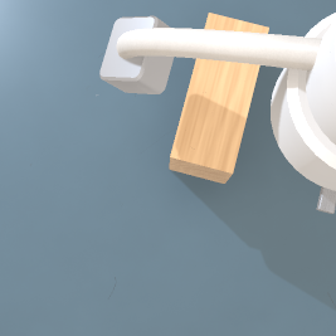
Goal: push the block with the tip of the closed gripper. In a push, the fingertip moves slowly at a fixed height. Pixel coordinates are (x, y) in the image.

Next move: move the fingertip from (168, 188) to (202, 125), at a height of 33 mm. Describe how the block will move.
It slides along with almost no turn.

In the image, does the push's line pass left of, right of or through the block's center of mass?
Through it

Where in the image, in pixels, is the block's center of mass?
(217, 101)

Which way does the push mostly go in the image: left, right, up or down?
up
